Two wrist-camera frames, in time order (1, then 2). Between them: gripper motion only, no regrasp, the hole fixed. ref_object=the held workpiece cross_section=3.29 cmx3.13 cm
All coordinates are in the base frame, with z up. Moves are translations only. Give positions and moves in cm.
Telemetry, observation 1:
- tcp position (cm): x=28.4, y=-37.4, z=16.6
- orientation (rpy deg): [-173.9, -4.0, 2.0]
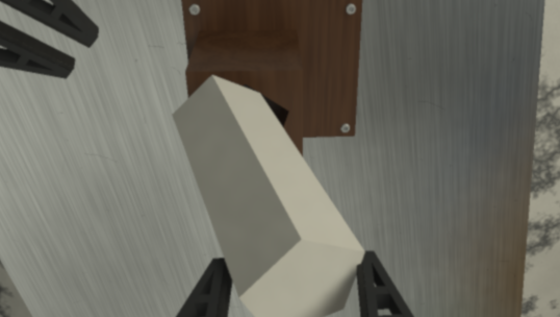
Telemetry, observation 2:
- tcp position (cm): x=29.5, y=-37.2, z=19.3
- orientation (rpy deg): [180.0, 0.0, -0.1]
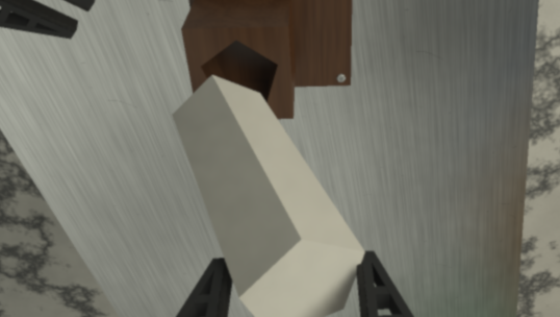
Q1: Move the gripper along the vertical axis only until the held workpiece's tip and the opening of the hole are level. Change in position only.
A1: x=0.0, y=0.0, z=-4.0
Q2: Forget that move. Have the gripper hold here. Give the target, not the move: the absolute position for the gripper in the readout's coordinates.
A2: x=29.5, y=-37.2, z=19.3
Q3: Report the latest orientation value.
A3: [180.0, 0.0, -0.1]
